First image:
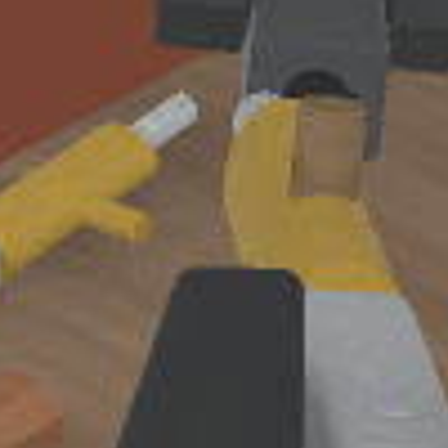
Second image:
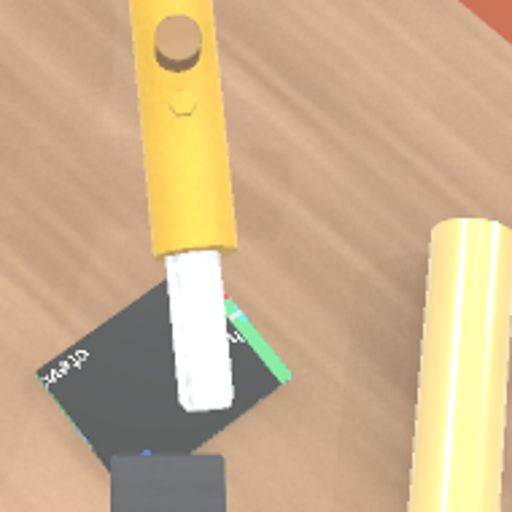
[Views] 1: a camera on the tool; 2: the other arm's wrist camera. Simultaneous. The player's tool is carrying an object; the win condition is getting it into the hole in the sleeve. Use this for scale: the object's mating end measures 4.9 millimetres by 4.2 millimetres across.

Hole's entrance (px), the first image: [315, 100]
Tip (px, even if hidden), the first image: [261, 117]
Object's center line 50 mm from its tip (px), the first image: [354, 392]
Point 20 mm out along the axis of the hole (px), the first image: [320, 213]
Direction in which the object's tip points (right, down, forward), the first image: [-0.12, -0.12, 0.99]
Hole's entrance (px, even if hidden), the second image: [168, 458]
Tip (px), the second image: [211, 409]
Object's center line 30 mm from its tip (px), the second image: [178, 81]
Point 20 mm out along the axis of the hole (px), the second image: [167, 236]
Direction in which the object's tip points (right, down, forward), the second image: [0.10, 0.97, -0.21]
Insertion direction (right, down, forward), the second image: [0.00, 0.95, -0.30]
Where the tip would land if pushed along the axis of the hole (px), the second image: [211, 458]
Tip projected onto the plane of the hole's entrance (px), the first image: [261, 95]
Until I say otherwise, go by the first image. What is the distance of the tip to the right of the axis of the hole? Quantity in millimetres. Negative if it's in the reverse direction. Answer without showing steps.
-3.8
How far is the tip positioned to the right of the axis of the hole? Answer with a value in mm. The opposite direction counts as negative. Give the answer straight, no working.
-3.8
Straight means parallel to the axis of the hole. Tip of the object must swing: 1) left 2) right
2
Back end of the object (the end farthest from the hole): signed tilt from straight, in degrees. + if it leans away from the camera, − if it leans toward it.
-4.3°
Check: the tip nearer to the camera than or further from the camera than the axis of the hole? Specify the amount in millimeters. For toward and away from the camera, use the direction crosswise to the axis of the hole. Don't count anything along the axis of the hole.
Nearer, 0.5 mm
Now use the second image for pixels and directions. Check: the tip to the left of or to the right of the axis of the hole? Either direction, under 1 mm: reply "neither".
Right
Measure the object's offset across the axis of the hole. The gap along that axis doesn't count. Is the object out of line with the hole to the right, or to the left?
right
